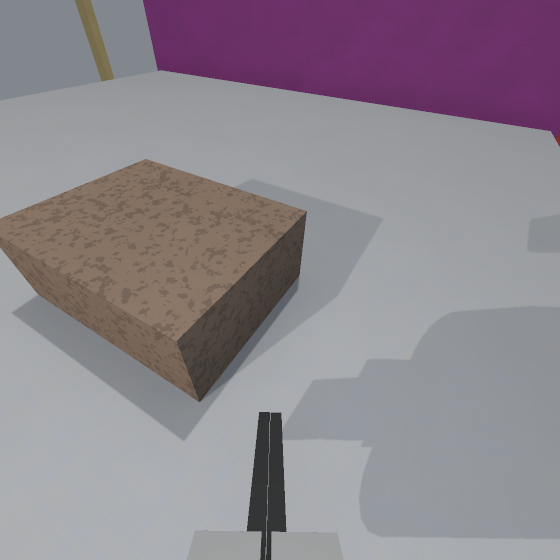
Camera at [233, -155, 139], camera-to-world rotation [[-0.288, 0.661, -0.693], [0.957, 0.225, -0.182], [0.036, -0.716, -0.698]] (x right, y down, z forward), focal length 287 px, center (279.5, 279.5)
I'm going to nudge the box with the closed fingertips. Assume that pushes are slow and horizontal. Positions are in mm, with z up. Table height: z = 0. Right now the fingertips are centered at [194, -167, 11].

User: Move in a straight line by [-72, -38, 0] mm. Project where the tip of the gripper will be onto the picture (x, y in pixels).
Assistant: [247, 290]

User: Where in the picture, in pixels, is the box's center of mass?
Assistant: [166, 254]

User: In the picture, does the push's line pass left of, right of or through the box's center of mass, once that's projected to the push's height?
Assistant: Right of it

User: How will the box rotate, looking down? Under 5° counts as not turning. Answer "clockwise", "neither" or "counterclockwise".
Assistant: counterclockwise

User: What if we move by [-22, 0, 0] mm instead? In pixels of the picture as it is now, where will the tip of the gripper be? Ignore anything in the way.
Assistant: [284, 382]

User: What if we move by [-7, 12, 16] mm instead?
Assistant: [304, 409]

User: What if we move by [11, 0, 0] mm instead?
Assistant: [261, 460]

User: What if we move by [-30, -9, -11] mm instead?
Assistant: [271, 373]

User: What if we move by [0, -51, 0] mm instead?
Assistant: [161, 395]

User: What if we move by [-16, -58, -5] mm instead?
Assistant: [169, 365]
